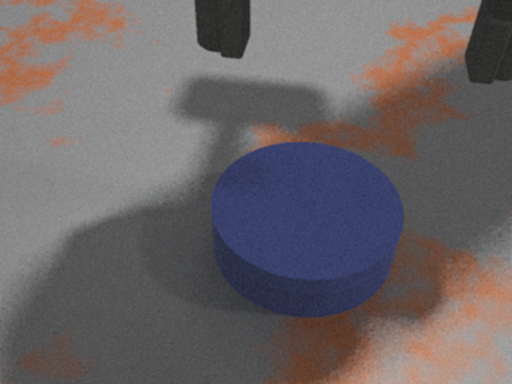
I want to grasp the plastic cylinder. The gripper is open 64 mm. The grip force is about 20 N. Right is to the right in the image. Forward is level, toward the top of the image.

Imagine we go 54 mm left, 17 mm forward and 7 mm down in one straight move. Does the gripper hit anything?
No
